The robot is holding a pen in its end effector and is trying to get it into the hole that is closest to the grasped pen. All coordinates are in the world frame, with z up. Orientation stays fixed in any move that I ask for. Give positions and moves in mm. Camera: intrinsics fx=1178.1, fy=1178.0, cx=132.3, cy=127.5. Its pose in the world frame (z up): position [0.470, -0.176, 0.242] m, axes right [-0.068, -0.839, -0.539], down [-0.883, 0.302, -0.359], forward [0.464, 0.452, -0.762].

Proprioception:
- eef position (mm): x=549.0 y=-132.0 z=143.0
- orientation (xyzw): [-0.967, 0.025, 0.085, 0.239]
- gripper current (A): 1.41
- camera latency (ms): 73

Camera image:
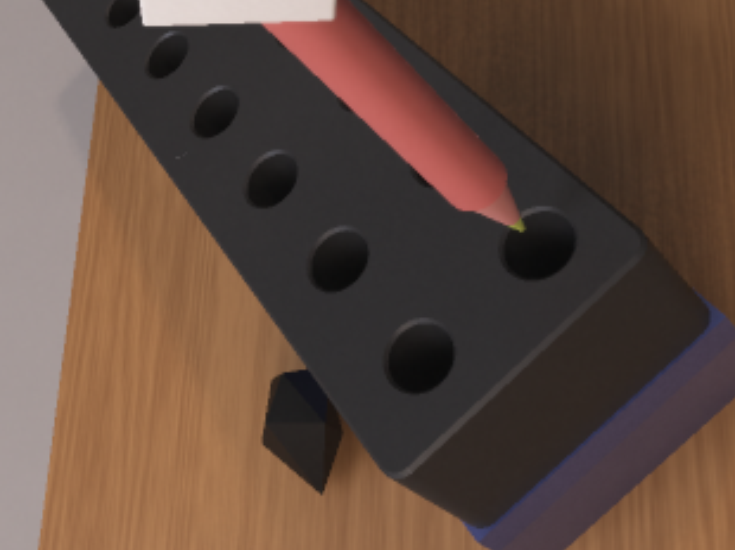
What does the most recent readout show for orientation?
[-0.967, 0.025, 0.085, 0.239]

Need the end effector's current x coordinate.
549.0

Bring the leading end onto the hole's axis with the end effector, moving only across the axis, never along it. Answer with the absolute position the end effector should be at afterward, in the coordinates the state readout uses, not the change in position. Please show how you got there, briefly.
Now at x=549.0 y=-132.0 z=143.0
Move by x=-0.2 y=-0.2 z=0.0
x: 549.0 - 0.2 = 548.8
y: -132.0 - 0.2 = -132.2
z: 143.0 + 0.0 = 143.0
Answer: x=548.8 y=-132.2 z=143.0
